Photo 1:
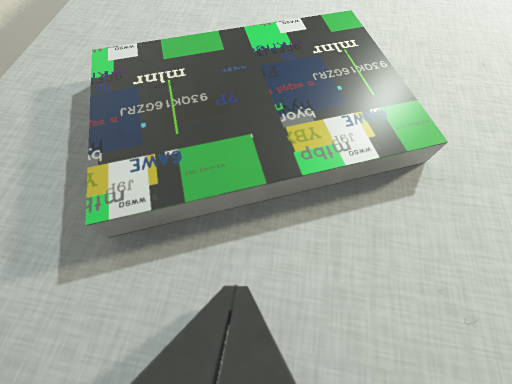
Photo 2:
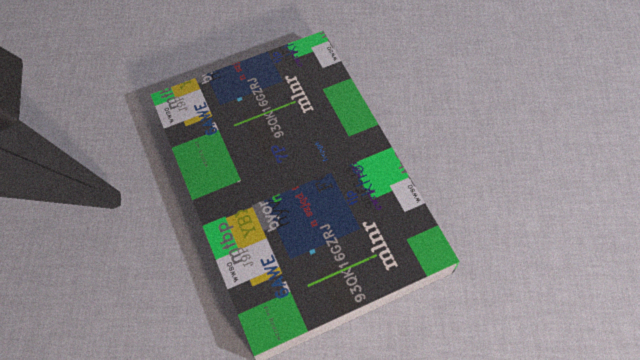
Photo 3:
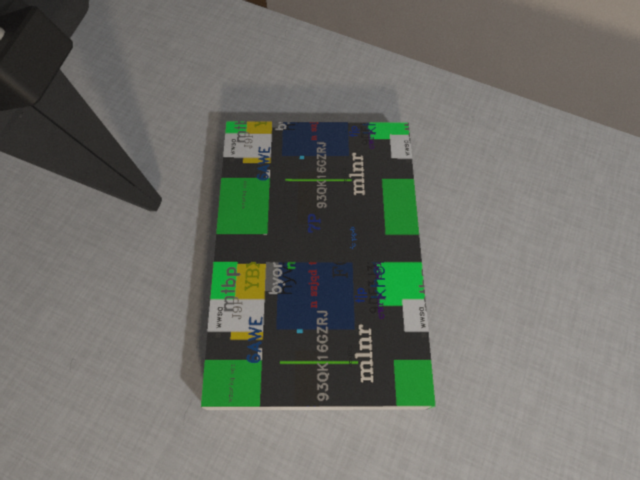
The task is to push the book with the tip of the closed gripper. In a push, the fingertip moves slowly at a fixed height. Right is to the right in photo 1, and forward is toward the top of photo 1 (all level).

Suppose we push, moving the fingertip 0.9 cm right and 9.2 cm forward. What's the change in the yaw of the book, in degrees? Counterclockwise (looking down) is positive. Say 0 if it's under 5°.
0
